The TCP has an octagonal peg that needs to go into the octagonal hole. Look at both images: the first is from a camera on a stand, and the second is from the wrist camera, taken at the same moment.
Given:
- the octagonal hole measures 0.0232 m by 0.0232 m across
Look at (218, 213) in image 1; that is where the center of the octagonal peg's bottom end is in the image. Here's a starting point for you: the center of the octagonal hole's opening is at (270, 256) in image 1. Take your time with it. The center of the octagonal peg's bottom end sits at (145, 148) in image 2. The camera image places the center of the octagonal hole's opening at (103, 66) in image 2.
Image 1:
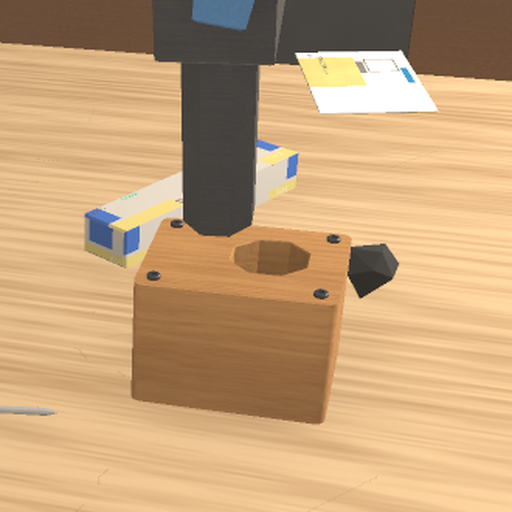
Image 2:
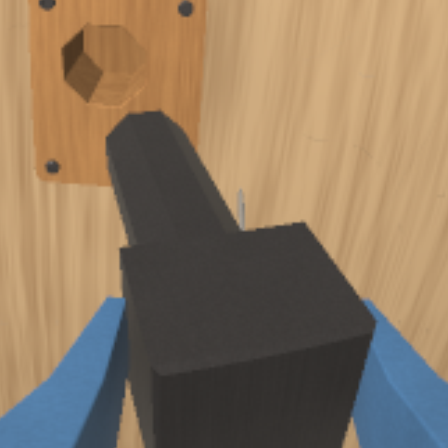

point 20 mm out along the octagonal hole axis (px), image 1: (275, 197)
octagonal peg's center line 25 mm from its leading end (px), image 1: (219, 145)
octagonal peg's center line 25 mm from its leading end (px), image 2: (165, 197)
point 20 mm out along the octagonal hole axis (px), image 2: (91, 92)
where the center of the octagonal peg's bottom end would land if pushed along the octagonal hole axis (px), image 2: (151, 118)
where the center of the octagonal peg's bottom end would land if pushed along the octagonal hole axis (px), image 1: (215, 271)
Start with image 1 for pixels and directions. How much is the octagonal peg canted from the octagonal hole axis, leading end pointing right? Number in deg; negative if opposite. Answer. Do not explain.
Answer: 2
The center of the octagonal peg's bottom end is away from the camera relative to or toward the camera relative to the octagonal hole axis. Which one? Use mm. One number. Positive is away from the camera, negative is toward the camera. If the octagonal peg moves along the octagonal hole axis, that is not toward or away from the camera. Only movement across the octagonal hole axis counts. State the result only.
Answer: -12
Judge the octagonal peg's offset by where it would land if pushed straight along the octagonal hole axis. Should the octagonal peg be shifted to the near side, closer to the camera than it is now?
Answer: No
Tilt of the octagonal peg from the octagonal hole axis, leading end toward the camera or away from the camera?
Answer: away
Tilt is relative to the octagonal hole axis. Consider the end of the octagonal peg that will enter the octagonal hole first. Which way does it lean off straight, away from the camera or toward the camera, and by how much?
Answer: Away from the camera, 16°
